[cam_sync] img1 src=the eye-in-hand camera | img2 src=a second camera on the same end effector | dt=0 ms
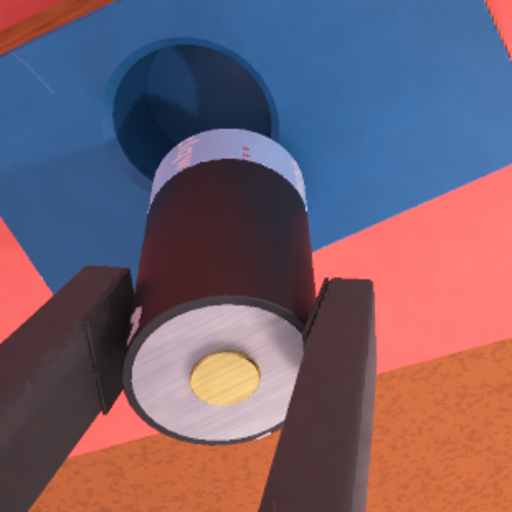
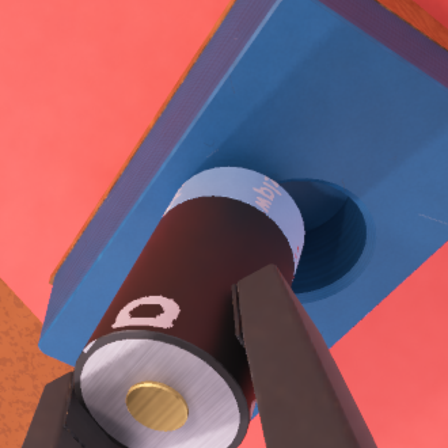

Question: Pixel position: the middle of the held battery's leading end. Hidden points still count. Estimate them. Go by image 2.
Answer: [235, 228]
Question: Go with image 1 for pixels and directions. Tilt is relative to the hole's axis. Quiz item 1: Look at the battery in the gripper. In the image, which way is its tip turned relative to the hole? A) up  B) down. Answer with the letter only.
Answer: A
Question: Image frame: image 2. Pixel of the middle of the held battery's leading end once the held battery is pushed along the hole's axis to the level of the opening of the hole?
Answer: [235, 218]
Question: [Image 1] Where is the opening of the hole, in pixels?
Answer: [190, 123]
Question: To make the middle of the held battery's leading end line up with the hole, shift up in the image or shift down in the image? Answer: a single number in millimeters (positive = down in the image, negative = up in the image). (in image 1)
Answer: -15.2
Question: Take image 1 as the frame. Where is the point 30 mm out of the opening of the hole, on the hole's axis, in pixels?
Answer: [151, 165]
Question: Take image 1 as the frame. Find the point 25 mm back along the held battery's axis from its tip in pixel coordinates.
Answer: [228, 255]
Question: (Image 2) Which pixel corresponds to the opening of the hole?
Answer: [295, 245]
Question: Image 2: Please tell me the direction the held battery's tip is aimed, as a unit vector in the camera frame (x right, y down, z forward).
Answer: [0.30, -0.59, 0.75]
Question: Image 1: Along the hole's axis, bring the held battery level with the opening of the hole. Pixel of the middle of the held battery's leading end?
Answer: [233, 187]
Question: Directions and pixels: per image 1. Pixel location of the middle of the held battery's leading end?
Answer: [230, 193]
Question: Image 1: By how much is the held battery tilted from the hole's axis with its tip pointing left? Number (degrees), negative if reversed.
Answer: 10
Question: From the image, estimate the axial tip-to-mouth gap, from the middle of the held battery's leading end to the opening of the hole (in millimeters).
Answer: 4.2
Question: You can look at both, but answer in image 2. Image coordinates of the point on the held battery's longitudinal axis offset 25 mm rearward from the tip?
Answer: [209, 288]
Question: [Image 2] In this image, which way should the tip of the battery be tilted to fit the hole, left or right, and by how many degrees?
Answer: Left, 14 degrees
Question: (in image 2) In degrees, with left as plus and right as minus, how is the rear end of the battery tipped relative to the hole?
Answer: +14°
